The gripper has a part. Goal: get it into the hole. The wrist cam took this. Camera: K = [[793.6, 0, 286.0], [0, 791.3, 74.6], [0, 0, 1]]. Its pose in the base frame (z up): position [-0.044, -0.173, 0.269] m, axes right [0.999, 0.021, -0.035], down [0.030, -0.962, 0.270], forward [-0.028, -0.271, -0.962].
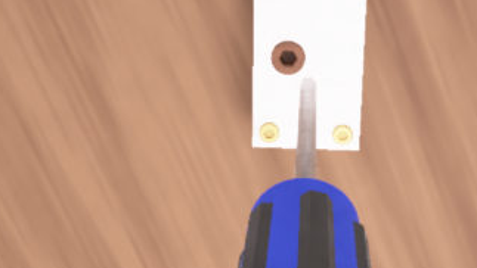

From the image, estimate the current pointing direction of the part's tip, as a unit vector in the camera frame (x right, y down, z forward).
[0.04, -0.31, 0.95]

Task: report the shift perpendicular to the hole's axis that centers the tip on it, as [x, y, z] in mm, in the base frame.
[-6.7, -0.1, 0.0]

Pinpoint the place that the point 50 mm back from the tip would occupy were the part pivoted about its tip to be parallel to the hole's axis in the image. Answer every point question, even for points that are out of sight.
(306, 145)

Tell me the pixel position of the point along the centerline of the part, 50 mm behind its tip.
(306, 154)

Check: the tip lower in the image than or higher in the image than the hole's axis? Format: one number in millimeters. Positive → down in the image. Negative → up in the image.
0.0

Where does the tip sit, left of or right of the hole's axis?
Right

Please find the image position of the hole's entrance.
(288, 58)

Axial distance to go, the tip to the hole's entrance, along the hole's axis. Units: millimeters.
Hard to tell when looking along the axis: probably 23 to 49 mm. A side view would settle it.

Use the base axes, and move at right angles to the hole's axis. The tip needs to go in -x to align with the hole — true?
Yes

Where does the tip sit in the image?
(308, 83)

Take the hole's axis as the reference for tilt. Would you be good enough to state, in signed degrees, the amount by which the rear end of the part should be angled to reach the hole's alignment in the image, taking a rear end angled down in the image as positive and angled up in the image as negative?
-2°

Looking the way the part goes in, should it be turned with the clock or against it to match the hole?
With it

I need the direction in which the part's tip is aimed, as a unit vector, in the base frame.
[0.00, 0.04, -1.00]

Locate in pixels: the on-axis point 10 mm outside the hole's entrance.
(286, 66)

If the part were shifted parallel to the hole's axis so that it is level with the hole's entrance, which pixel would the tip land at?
(309, 59)
